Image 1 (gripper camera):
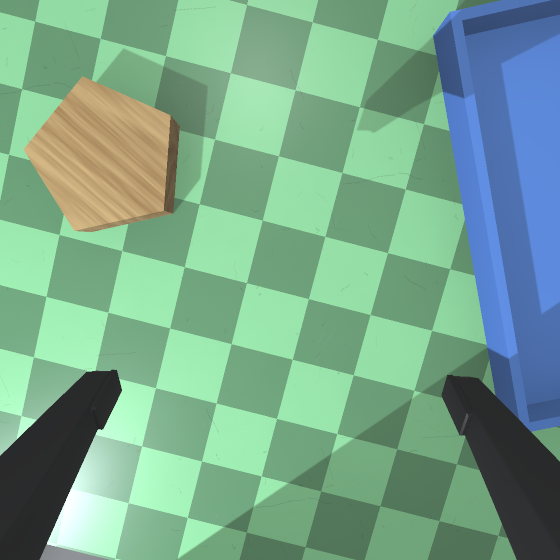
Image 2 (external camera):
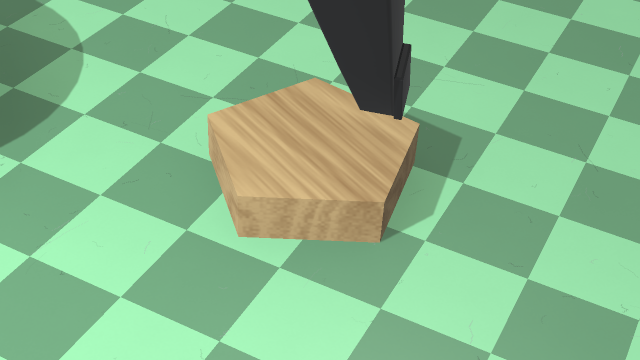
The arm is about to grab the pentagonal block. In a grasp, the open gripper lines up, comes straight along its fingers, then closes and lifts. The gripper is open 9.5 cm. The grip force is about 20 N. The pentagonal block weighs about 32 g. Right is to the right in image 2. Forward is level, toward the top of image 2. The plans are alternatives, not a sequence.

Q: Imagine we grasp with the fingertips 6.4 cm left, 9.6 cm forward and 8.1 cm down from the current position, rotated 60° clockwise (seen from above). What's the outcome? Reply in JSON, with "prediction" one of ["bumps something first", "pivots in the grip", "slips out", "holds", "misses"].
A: {"prediction": "holds"}

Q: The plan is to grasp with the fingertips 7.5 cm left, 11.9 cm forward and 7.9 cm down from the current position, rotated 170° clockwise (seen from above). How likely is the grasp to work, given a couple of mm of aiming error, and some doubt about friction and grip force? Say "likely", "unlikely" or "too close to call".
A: unlikely

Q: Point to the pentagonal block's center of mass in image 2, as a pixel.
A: (312, 159)
